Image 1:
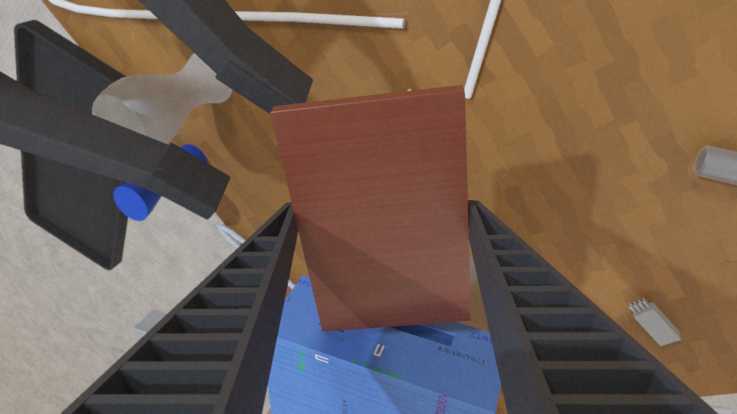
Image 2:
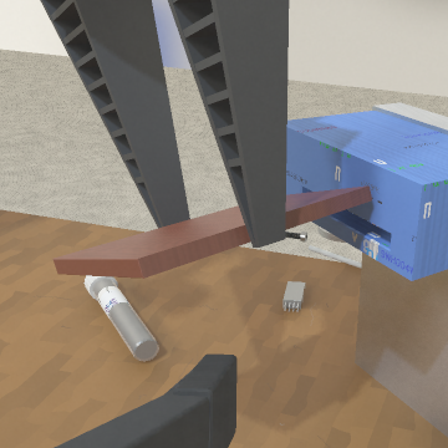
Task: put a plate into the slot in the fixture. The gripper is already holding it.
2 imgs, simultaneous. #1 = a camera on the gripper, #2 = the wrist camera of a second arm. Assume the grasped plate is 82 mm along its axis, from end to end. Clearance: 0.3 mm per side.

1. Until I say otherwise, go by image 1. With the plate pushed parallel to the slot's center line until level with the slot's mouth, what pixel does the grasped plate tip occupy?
[394, 334]
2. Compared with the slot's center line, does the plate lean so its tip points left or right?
Right
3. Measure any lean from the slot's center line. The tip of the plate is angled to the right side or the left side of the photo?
It is angled to the right side.
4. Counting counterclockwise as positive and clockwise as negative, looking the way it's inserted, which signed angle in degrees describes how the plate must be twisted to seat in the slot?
-20°
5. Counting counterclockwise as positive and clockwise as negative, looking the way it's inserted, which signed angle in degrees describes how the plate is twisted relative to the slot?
20°
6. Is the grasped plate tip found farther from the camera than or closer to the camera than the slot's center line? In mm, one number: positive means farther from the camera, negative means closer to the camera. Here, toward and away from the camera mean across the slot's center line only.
-7.1
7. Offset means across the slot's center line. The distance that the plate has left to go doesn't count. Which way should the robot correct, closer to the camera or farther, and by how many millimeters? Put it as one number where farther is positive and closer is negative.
+7.1 mm
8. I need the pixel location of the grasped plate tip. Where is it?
[395, 321]
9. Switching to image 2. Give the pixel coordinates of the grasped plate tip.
[317, 198]
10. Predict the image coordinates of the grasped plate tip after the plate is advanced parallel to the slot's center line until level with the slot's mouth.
[332, 195]
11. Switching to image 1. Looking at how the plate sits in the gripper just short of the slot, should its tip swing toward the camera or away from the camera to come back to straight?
Its tip should swing 3° away from the camera.
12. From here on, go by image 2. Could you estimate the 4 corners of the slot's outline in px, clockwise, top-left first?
[301, 186], [390, 234], [388, 249], [300, 199]
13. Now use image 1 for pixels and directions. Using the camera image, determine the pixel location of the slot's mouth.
[383, 318]
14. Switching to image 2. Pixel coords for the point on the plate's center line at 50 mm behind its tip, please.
[196, 235]
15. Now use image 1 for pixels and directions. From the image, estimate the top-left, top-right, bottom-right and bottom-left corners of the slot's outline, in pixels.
[322, 293], [454, 334], [450, 345], [316, 302]
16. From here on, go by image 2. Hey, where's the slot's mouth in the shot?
[341, 215]
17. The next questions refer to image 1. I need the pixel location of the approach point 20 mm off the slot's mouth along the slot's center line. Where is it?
[387, 278]
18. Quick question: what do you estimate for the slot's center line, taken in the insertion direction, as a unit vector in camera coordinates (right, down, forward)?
[-0.04, 0.82, 0.57]
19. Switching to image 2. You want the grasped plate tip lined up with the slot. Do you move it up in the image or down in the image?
Down
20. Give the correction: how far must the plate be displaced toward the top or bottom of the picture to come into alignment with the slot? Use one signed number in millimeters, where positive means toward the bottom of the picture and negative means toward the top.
+7.8 mm
